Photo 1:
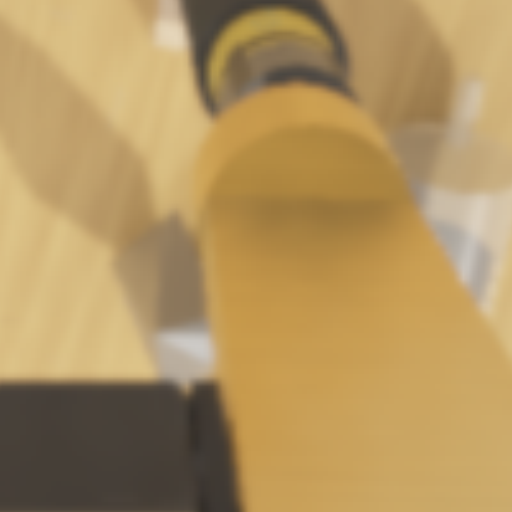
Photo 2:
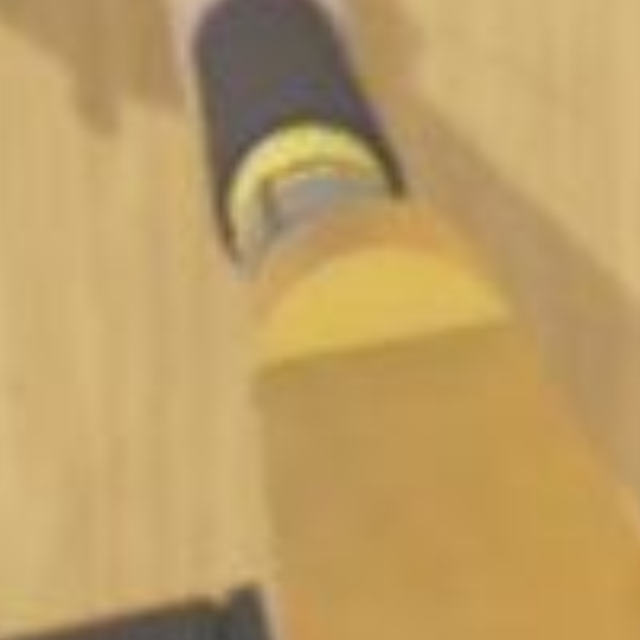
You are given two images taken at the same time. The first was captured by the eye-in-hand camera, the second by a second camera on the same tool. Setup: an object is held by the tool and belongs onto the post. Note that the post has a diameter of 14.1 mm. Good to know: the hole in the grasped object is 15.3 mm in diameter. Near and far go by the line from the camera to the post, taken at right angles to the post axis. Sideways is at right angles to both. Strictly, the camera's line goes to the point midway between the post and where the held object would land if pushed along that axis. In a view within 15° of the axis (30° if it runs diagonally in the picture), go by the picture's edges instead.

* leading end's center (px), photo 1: (292, 183)
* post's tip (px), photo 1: (296, 134)
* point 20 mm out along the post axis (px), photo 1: (316, 188)
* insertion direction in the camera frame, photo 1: [0.00, -0.30, 0.95]
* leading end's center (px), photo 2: (368, 320)
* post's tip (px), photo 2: (335, 289)
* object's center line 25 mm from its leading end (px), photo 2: (402, 425)
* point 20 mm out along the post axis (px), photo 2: (357, 362)
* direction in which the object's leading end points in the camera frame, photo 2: [0.00, -0.30, 0.95]
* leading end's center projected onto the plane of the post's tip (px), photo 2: (351, 271)
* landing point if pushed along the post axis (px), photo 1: (279, 146)
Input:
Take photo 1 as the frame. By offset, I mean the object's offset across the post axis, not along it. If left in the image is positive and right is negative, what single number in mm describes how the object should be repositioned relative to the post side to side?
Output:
-2 mm
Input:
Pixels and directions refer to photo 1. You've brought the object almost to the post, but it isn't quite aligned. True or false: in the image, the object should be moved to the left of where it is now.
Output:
False
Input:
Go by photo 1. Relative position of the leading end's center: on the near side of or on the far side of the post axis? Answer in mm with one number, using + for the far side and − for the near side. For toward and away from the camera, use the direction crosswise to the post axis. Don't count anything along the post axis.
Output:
1
